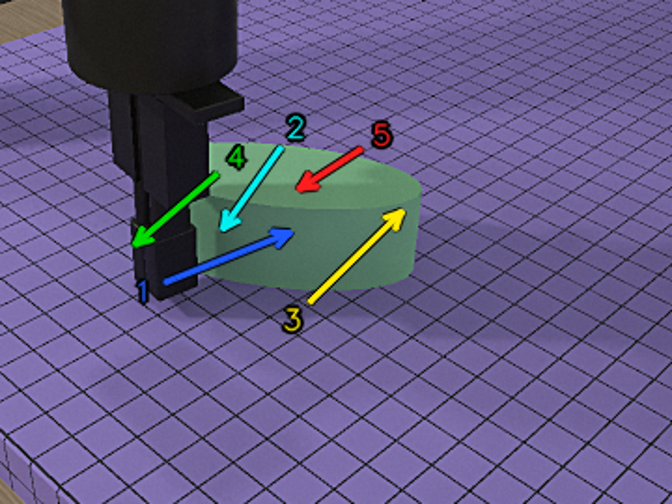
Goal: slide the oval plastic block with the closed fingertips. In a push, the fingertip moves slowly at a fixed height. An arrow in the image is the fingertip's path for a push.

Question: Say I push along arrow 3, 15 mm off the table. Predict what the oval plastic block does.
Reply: It slides, and turns counterclockwise by about 35° (seen from above).
